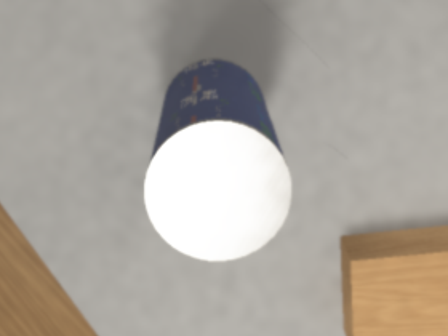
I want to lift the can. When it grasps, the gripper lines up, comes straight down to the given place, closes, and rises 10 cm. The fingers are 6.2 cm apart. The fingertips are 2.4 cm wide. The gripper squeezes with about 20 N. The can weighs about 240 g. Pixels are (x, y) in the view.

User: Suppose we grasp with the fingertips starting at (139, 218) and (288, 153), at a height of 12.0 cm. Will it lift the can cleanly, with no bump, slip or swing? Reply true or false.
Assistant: true
